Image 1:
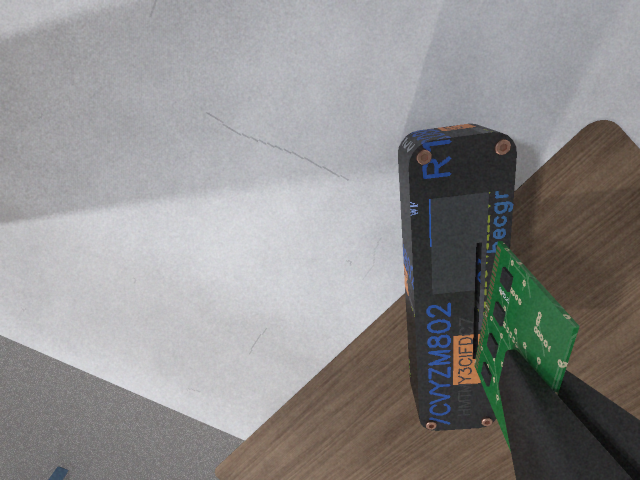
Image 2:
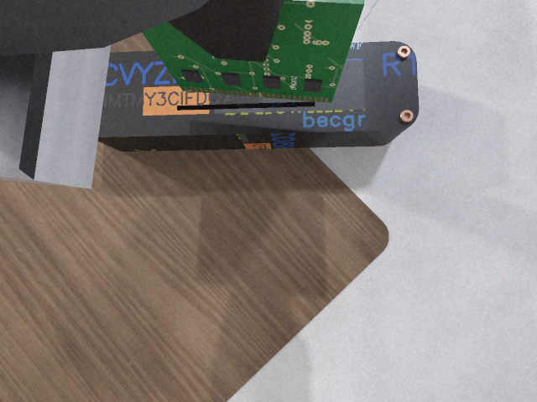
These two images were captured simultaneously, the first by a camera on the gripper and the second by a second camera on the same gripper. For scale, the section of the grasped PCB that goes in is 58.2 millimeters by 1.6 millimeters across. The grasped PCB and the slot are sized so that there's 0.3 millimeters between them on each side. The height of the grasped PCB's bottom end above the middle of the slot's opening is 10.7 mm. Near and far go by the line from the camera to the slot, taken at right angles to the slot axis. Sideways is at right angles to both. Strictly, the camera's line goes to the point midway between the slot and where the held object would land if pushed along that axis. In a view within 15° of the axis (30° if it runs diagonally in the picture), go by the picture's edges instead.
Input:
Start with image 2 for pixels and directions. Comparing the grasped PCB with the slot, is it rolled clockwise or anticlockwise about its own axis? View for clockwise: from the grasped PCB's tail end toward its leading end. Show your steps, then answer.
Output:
Across its leading end, its midline runs from (185, 89) to (329, 101)
Matched to the slot, that would run from (184, 97) to (329, 92)
So it's rolled about 7° clockwise
Answer: Clockwise
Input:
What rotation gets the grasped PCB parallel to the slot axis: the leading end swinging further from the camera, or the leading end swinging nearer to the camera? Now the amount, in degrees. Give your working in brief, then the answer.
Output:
If it were straight, the grasped PCB would be seen about 24° from end-on
It's seen about 26° from end-on
Its tail end leans 26 - 24 = 2° further from the camera, so its leading end points nearer to the camera
Answer: 2° further
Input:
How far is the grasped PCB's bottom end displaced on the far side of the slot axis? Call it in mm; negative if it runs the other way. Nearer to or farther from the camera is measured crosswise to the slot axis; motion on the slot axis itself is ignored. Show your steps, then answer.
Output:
Image 2: leading end at (256, 95), slot at (245, 106)
Image 1: leading end at (487, 308), slot at (476, 305)
Let g be the gap along the axis, d the offset away from image 2's camera, and s the offset to the right in image 2
s ≈ 5.5 mm
In image 2 it looks 2.5 mm out along the axis: 0.39 g + 0.92 d - 0.05 s = 2.5
In image 1 it looks 2.7 mm out along the axis: 0.62 g - 0.16 d - 0.76 s = 2.7
Solving: g = 10.7 mm, d = -1.5 mm
Answer: -1.5
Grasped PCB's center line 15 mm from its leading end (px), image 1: (501, 332)
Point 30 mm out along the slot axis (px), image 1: (506, 353)
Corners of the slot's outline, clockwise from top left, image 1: (476, 243), (481, 243), (477, 357), (472, 358)
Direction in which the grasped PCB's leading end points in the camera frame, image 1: [0.08, -0.41, 0.91]
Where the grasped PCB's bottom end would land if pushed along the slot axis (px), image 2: (258, 105)
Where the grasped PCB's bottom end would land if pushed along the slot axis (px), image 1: (477, 293)
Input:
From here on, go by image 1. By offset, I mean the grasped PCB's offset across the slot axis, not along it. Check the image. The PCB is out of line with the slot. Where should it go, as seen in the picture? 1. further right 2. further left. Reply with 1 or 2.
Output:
2
